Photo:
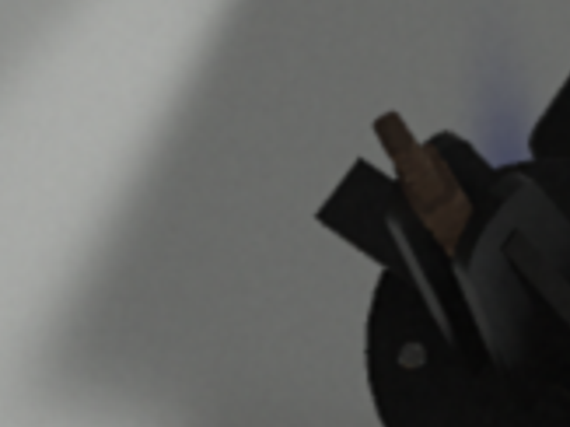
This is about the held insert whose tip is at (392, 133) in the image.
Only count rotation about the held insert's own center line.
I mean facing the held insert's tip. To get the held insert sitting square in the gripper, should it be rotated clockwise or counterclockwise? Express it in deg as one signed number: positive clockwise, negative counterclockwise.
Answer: -27
